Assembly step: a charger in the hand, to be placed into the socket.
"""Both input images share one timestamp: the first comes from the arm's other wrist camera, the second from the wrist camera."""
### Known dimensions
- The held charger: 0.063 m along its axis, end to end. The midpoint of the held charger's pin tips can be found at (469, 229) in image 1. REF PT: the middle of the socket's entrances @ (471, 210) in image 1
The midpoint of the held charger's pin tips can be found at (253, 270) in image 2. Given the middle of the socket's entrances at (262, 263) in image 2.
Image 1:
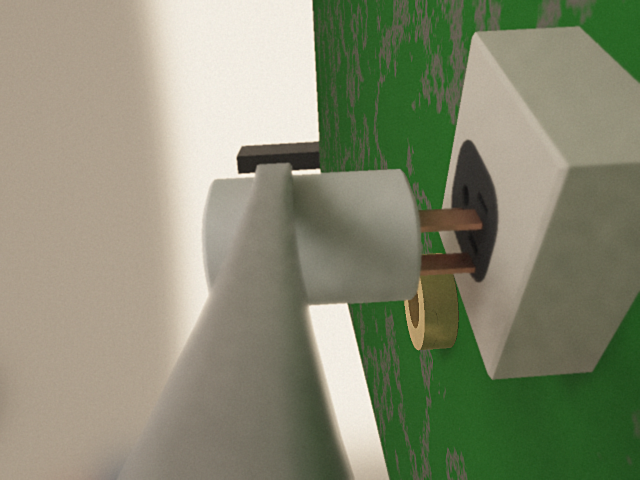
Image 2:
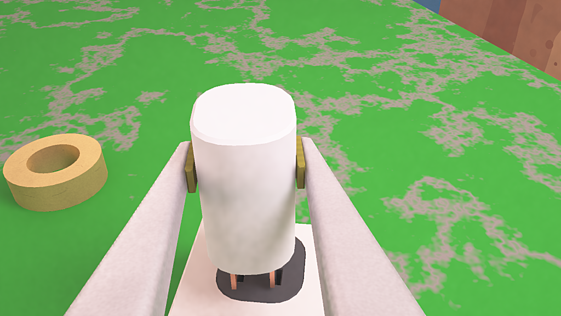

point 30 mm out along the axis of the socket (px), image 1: (352, 218)
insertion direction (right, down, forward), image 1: [1.00, -0.07, 0.04]
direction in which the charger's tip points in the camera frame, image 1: [1.00, -0.06, 0.02]
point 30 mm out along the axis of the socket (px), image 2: (259, 199)
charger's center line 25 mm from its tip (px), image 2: (250, 215)
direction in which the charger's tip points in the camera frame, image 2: [0.01, 0.82, 0.57]
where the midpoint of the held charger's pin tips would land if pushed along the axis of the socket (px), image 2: (253, 272)
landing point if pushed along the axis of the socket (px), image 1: (474, 229)
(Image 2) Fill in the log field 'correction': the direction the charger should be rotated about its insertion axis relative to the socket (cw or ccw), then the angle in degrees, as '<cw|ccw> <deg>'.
cw 9
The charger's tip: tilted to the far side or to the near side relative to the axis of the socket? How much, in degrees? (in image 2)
near side, 1 degree
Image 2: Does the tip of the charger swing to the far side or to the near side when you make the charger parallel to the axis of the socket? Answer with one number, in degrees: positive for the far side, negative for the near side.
1
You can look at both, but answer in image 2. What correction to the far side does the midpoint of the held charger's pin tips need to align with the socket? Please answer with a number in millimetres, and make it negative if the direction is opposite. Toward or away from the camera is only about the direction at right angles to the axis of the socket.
3.7
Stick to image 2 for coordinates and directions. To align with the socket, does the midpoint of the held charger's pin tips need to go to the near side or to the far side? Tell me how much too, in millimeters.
far side, 3.7 mm
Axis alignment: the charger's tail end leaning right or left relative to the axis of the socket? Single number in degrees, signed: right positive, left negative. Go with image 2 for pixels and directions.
0
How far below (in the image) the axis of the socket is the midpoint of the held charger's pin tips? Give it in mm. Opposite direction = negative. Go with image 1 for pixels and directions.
4.6
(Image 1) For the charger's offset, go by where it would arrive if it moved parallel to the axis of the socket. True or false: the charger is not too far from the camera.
True
